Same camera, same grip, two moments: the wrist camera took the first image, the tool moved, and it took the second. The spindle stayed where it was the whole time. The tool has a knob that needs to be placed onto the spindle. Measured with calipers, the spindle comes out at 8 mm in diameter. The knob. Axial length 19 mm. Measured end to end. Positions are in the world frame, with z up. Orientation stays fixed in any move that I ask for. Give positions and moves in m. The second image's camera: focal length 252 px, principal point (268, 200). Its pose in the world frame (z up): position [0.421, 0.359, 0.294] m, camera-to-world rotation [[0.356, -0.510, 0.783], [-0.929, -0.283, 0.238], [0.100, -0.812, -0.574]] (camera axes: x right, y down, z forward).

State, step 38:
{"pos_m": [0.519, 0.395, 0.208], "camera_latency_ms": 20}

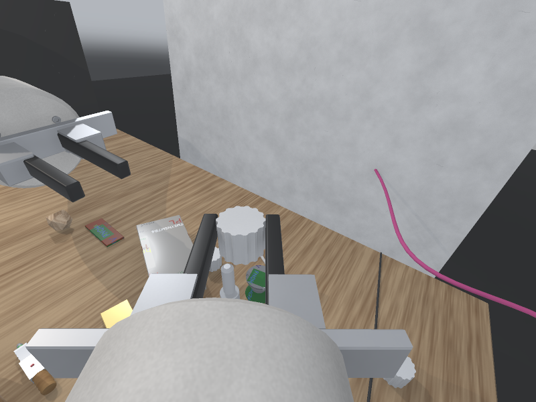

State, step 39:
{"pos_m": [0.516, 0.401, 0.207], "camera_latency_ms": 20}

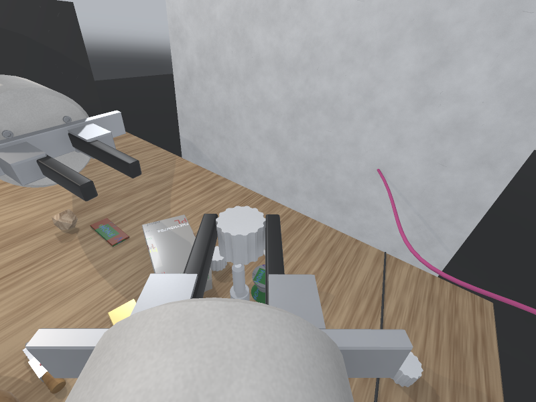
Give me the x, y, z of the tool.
[0.516, 0.401, 0.207]
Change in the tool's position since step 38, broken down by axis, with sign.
[-0.003, 0.006, -0.001]
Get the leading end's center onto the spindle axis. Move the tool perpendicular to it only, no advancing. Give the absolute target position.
[0.524, 0.409, 0.206]
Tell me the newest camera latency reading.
20 ms
